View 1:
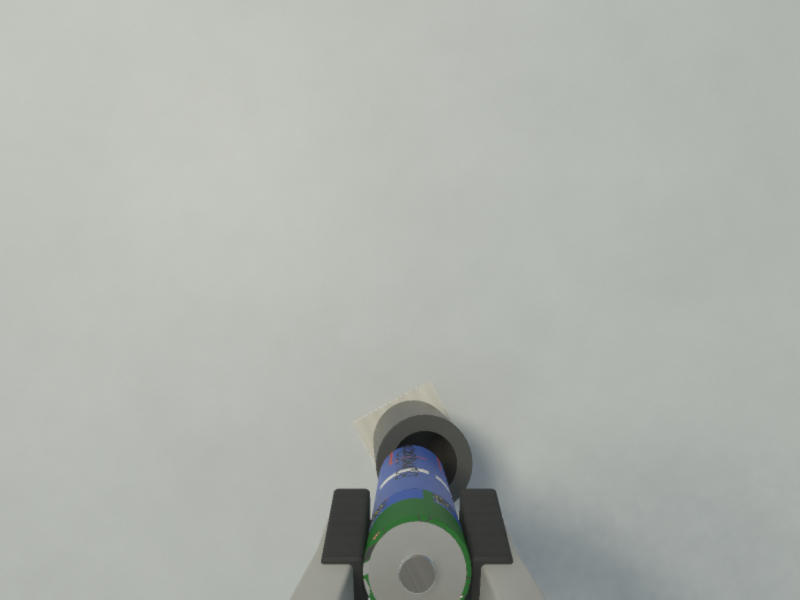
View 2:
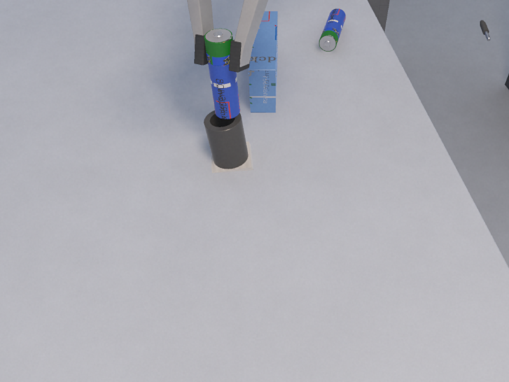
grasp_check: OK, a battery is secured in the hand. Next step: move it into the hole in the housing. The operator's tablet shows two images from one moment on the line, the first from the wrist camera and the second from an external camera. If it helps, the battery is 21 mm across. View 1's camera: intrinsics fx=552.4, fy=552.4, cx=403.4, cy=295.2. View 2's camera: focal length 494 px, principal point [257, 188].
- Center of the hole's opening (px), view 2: [222, 119]
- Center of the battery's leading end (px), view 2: [227, 111]
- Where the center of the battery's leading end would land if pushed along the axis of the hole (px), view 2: [229, 117]
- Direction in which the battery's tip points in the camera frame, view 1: [0.00, 0.07, 1.00]
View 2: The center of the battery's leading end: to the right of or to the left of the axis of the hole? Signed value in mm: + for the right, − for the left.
+5.7
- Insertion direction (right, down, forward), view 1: [-0.08, 0.08, 0.99]
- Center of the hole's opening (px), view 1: [424, 464]
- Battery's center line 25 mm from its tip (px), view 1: [413, 502]
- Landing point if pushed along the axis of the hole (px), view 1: [410, 473]
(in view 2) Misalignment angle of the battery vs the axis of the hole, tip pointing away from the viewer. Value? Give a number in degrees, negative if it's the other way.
+2
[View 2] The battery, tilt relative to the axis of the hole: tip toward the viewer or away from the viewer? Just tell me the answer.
Away
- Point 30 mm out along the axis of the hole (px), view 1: [437, 488]
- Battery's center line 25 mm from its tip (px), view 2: [224, 86]
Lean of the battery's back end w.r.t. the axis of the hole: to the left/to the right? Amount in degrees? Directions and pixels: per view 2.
4° right
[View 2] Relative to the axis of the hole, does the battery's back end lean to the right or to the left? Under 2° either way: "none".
Right
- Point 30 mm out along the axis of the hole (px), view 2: [215, 89]
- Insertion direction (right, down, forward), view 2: [0.13, 0.70, 0.71]
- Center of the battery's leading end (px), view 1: [412, 478]
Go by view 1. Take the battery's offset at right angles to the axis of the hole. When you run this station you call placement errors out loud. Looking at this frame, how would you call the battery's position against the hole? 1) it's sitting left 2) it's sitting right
1
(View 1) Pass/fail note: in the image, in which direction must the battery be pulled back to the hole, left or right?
Right
